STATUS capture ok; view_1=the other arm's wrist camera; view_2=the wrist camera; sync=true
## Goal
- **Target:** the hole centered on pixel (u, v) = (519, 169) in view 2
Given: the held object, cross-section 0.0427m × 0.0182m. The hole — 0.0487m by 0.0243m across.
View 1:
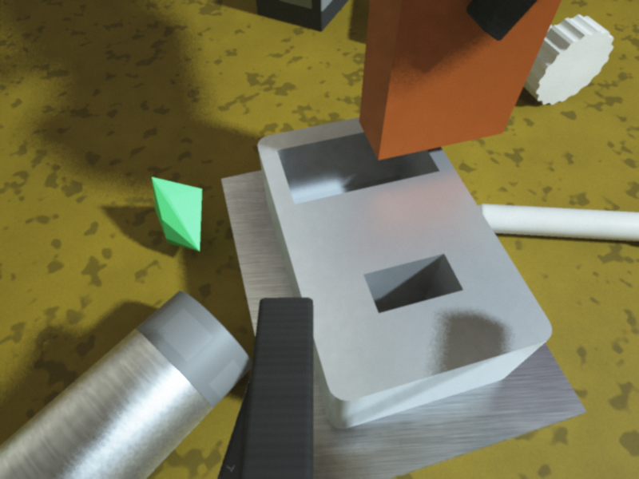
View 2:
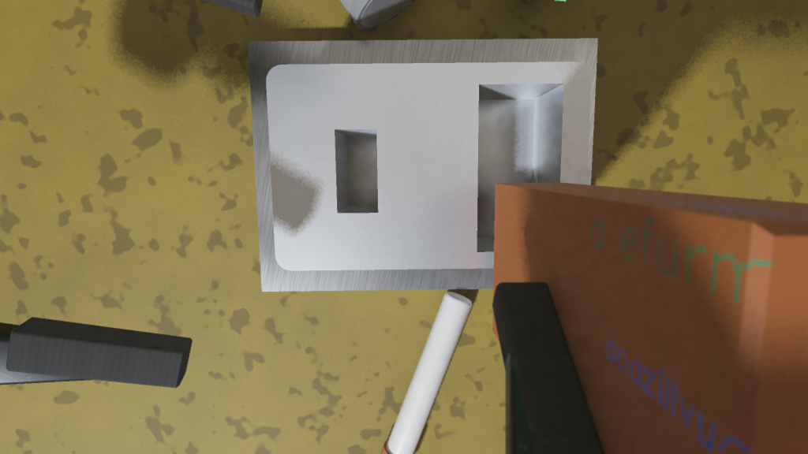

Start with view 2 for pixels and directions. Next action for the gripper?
Shift the held object 23.2 mm toward the top of the picture and 9.0 mm nearer to the camera. Then slide it straight in.

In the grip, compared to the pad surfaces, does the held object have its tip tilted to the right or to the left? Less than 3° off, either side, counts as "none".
none

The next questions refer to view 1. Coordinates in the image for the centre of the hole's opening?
(356, 160)

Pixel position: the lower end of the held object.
(429, 129)

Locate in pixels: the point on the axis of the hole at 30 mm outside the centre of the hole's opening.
(363, 83)

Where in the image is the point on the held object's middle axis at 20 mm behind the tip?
(443, 76)

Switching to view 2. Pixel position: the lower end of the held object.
(524, 257)

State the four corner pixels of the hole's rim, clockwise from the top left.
(478, 84), (563, 83), (557, 251), (476, 252)

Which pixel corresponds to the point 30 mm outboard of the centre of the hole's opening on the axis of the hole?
(555, 169)

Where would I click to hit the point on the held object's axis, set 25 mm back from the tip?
(556, 280)

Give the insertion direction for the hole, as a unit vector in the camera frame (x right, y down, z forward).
[-0.01, -0.13, 0.99]

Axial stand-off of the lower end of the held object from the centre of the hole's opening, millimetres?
6.5 mm

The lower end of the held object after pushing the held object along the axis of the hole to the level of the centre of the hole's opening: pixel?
(518, 253)

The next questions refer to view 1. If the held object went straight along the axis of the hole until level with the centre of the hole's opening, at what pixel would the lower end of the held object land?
(425, 144)
